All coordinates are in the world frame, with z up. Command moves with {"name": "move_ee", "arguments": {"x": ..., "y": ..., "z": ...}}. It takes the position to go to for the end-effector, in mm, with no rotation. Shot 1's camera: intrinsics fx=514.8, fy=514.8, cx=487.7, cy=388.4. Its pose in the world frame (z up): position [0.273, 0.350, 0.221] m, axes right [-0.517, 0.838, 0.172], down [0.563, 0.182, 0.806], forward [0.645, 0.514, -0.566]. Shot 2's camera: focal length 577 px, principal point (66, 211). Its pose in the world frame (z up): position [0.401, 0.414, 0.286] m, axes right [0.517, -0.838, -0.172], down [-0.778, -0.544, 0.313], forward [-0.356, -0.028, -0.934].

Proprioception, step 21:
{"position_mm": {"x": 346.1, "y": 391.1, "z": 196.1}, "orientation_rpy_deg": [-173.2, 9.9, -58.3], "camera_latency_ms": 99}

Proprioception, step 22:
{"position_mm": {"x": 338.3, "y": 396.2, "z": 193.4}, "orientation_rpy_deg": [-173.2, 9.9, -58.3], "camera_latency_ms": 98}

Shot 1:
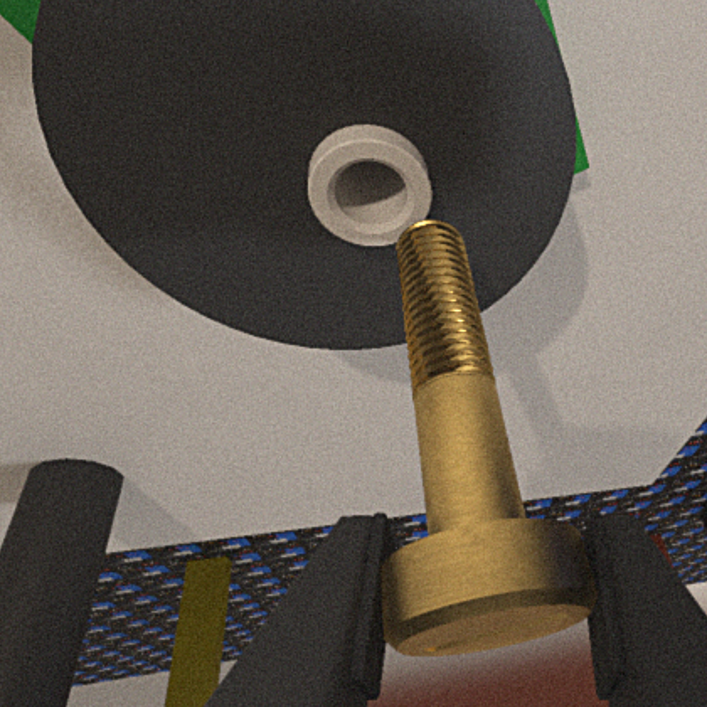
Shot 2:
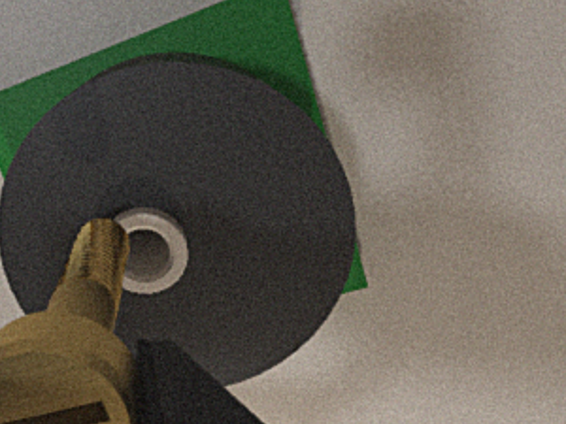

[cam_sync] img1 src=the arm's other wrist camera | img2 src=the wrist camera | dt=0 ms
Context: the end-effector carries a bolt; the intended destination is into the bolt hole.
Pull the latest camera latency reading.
98 ms

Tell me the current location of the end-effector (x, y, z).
{"x": 338.3, "y": 396.2, "z": 193.4}
